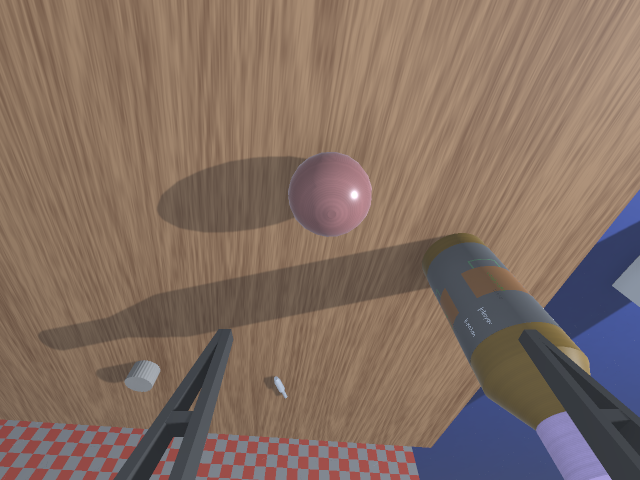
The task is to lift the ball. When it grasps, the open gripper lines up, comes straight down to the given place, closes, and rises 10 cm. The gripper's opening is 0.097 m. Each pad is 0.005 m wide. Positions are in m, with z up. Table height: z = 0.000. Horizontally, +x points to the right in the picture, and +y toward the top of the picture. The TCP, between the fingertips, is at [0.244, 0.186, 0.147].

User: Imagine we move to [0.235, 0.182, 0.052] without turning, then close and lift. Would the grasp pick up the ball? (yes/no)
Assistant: no

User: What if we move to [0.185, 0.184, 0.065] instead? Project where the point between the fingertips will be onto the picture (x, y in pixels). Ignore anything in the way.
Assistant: [249, 222]

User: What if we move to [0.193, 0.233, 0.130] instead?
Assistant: [211, 182]
